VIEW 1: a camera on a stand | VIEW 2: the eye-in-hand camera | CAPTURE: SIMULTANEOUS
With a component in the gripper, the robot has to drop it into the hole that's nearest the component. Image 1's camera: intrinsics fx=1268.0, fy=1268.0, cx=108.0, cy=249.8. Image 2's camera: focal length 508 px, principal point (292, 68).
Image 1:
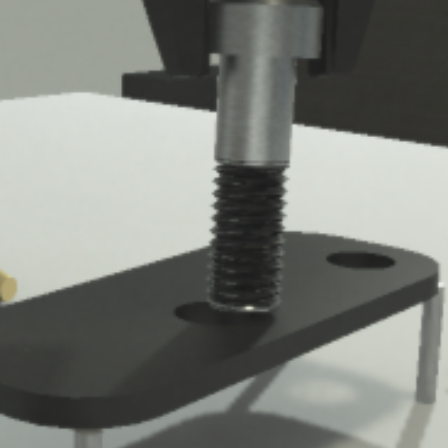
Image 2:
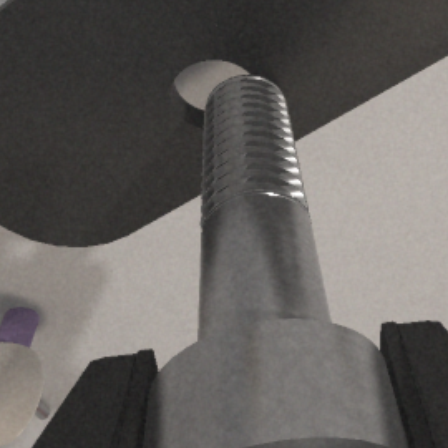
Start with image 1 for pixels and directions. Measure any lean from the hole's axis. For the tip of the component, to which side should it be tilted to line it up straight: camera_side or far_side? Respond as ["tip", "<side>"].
["tip", "far_side"]

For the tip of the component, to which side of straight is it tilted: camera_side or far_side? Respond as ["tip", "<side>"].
["tip", "camera_side"]

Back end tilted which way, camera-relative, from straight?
Away from the camera.

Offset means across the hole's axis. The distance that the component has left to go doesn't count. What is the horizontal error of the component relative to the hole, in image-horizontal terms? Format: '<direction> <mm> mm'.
right 6.0 mm

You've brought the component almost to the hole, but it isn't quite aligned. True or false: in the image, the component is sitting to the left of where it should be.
False
